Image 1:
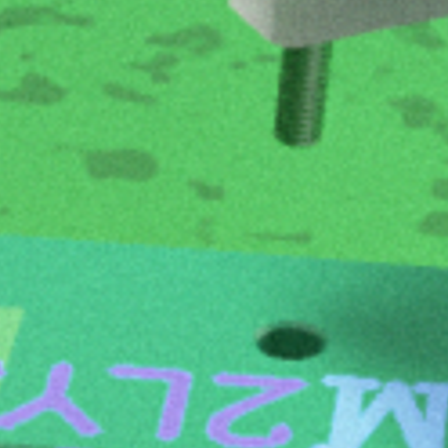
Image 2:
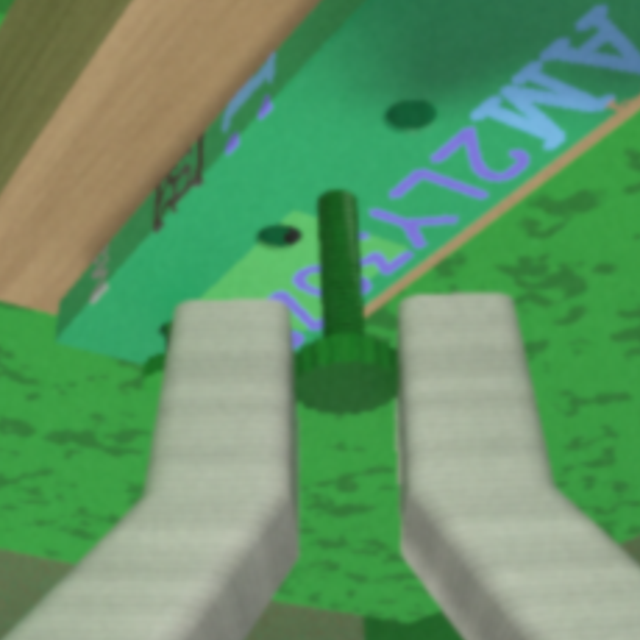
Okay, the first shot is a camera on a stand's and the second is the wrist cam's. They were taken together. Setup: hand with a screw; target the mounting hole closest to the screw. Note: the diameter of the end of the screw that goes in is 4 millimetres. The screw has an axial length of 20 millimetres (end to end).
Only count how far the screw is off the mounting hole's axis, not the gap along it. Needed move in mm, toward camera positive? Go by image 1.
9 mm
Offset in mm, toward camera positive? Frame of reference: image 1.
-9 mm
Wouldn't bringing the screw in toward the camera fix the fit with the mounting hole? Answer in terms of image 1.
Yes
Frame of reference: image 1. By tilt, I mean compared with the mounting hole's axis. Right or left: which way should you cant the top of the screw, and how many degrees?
Left, 4 degrees
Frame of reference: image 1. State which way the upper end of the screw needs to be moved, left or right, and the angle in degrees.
Left, 4 degrees
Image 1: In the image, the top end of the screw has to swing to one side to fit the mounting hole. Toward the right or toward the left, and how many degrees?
Toward the left, 4°
